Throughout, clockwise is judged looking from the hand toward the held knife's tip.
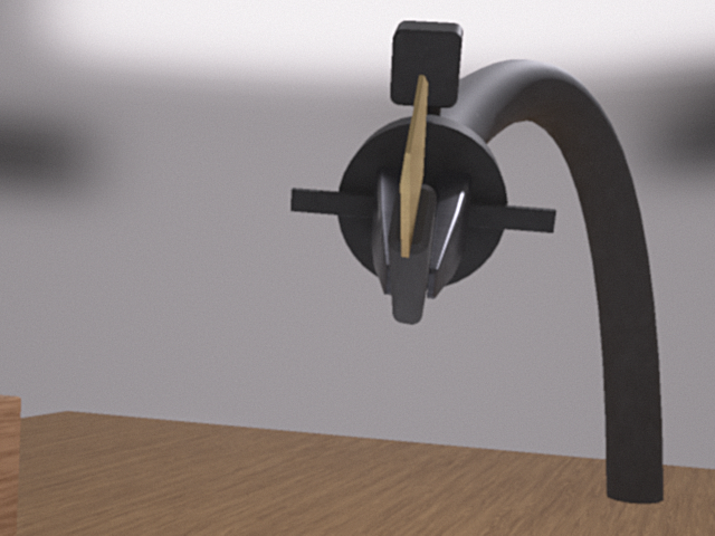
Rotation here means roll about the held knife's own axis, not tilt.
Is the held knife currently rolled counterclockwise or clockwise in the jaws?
Counterclockwise
